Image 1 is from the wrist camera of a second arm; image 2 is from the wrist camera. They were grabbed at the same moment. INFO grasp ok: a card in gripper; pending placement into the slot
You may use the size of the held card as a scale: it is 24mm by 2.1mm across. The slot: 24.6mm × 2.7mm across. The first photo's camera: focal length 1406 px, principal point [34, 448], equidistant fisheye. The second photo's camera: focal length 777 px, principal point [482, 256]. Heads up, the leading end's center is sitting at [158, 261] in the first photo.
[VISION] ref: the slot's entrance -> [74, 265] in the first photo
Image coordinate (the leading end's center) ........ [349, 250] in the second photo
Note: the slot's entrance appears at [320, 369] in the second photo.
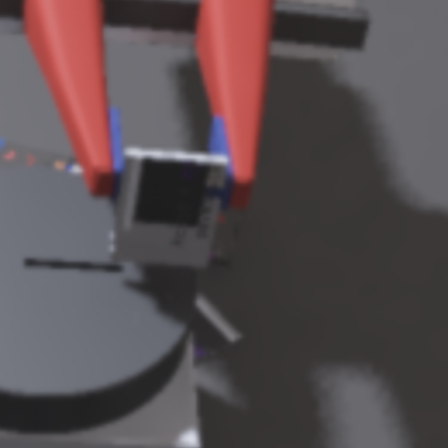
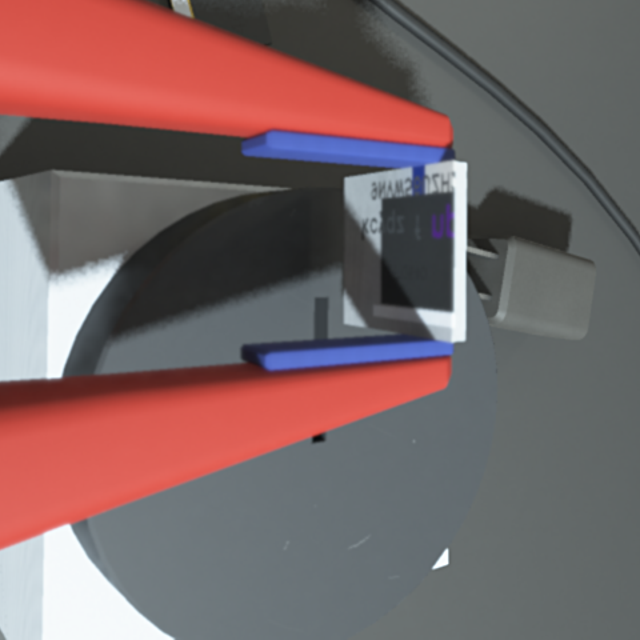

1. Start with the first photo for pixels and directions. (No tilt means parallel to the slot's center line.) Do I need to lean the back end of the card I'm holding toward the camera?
Yes.
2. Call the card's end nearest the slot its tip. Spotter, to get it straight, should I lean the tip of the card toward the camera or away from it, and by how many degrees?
Away from the camera, 6°
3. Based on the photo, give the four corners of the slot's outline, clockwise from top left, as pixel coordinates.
[24, 258], [123, 264], [123, 272], [24, 266]
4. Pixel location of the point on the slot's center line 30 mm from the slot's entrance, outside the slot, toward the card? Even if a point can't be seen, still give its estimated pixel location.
[85, 175]
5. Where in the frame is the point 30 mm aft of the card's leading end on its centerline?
[175, 162]
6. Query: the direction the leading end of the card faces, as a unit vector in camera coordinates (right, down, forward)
[-0.08, 0.68, 0.73]
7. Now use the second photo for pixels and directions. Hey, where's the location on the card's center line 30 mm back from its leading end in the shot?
[451, 251]
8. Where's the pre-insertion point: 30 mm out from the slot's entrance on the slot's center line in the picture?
[431, 397]
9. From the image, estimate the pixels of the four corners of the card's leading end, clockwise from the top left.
[344, 177], [355, 178], [354, 322], [343, 323]
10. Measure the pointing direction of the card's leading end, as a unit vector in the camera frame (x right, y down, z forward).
[-0.60, -0.01, 0.80]
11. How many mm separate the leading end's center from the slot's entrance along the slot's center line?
5 mm
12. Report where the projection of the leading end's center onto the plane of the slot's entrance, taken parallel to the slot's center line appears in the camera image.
[332, 250]
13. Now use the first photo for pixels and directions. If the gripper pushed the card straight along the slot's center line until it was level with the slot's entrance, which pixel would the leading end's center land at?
[155, 276]
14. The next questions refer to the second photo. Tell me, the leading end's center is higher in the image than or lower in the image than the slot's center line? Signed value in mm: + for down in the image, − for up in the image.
-20
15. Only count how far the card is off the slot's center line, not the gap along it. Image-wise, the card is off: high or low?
High
